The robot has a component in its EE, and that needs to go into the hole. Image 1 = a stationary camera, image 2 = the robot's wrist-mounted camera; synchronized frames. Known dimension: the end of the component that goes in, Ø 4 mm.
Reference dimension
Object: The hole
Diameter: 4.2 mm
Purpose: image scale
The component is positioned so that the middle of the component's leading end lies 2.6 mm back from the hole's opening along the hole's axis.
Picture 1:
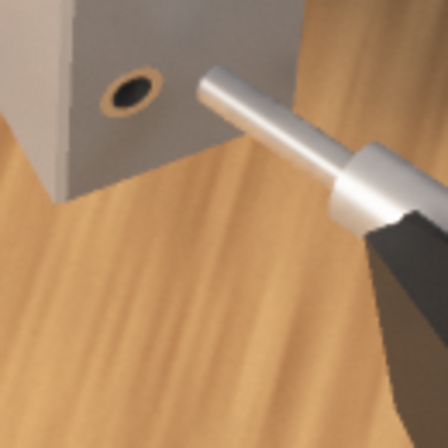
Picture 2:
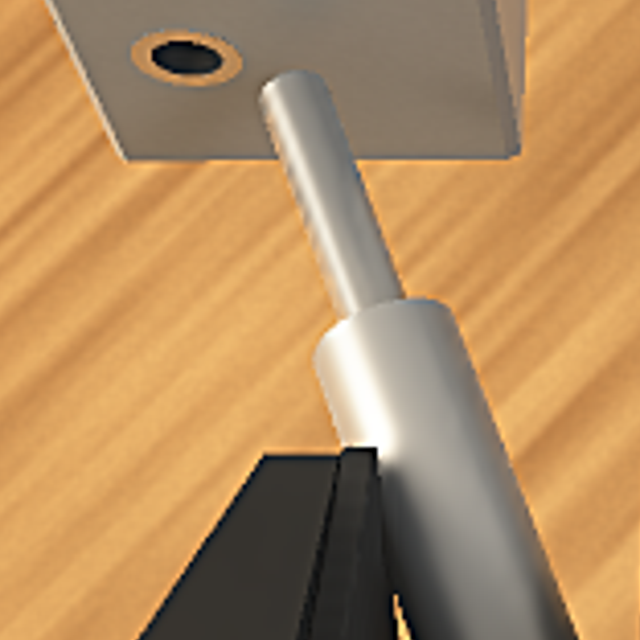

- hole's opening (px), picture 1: (131, 92)
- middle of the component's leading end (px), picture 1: (206, 80)
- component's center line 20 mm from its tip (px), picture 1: (374, 192)
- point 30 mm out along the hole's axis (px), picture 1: (284, 340)
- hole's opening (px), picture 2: (187, 58)
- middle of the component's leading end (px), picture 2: (289, 84)
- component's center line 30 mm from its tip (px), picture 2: (453, 528)
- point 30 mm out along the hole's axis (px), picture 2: (139, 541)
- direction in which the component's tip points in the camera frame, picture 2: [-0.36, -0.81, 0.46]
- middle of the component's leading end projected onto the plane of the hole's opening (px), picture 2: (292, 45)
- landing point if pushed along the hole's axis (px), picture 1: (194, 60)
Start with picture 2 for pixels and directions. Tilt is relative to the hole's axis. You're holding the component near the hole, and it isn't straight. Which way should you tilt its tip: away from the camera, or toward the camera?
toward
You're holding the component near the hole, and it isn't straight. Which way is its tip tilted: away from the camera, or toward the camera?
away
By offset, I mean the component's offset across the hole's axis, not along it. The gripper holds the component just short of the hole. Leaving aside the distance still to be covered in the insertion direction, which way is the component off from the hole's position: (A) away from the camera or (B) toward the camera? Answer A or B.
B
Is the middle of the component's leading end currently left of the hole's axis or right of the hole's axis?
right
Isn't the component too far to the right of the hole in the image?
Yes
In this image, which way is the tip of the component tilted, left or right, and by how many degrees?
Left, 20 degrees
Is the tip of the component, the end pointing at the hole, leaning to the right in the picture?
No
